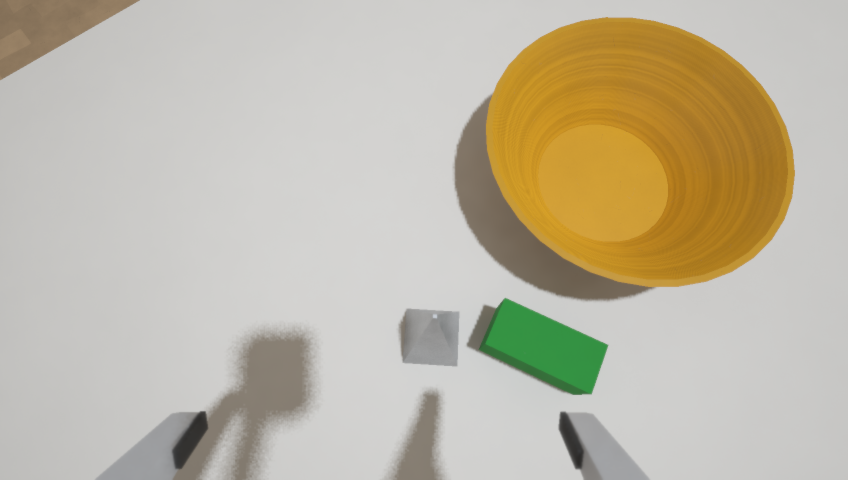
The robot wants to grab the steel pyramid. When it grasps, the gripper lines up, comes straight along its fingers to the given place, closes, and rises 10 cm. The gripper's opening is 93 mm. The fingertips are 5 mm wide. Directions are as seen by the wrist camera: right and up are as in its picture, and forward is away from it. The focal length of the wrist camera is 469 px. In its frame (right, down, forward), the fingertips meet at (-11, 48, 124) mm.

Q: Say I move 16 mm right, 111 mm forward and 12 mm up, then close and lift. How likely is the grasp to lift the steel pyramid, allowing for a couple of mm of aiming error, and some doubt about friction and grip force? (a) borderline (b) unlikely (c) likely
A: a

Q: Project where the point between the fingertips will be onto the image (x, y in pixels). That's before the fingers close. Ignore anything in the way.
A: (434, 311)
